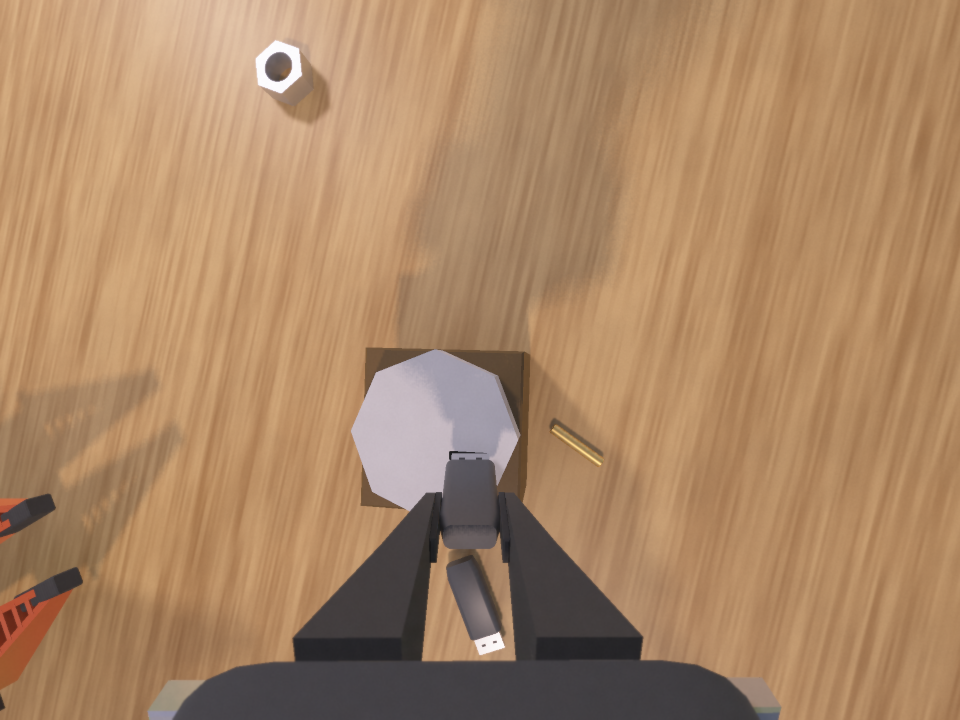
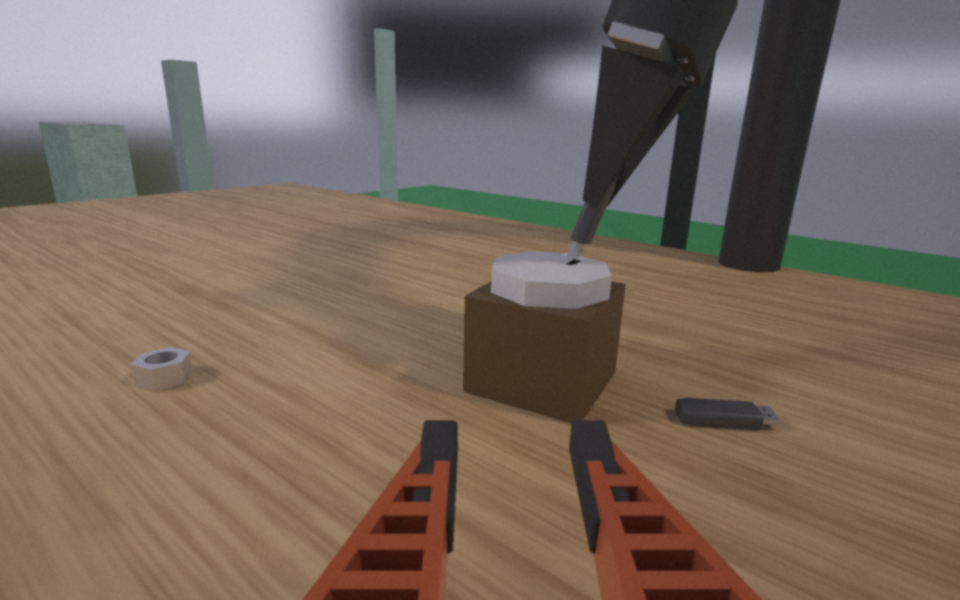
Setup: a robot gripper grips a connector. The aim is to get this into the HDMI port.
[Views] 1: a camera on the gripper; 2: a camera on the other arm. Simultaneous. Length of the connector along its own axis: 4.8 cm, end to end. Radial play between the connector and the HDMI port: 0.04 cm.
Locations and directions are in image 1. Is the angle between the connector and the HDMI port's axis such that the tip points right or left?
Left

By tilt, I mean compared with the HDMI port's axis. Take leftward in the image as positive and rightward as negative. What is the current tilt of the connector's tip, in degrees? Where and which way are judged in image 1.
9°

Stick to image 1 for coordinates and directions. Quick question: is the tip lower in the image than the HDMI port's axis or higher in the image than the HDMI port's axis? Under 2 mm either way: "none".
none

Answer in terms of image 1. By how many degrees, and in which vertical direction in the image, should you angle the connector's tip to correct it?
15° down

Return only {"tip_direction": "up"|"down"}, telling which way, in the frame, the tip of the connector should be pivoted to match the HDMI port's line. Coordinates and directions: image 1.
{"tip_direction": "down"}
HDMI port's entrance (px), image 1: [467, 458]
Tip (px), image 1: [470, 458]
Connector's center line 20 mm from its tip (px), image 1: [470, 485]
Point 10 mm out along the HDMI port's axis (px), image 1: [462, 464]
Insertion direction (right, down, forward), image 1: [0.15, 0.01, 0.99]
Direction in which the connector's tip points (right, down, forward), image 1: [-0.02, -0.25, 0.97]
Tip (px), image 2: [574, 256]
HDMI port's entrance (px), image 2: [573, 262]
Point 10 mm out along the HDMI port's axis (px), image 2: [575, 244]
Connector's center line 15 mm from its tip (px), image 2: [584, 231]
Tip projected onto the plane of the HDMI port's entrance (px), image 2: [573, 261]
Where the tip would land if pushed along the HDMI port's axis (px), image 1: [471, 457]

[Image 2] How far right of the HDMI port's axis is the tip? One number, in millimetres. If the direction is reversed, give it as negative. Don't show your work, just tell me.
0

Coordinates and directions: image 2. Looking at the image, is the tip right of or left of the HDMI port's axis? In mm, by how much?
0 mm

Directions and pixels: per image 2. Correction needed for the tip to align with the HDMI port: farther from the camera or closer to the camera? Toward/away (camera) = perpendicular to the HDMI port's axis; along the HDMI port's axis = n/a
Closer

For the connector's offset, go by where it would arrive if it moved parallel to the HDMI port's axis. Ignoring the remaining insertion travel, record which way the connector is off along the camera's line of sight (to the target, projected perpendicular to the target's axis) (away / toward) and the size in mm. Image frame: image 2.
Away, 2 mm

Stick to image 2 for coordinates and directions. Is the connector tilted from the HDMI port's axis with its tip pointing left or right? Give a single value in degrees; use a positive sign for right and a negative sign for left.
-17

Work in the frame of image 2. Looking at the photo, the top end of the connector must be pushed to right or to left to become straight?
left
